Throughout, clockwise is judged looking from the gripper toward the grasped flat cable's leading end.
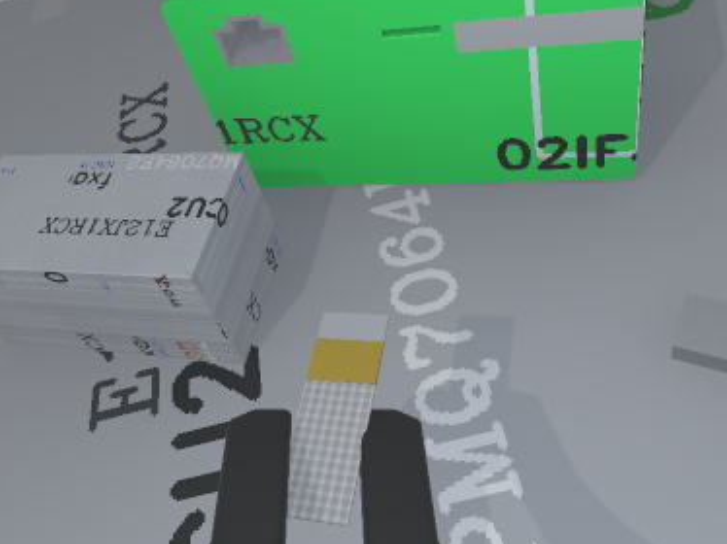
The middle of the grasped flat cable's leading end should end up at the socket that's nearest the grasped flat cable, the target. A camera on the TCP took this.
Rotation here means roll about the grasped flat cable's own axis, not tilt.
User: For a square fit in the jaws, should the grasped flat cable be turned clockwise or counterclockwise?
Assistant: clockwise

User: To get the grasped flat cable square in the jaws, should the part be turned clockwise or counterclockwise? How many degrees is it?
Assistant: 16° clockwise
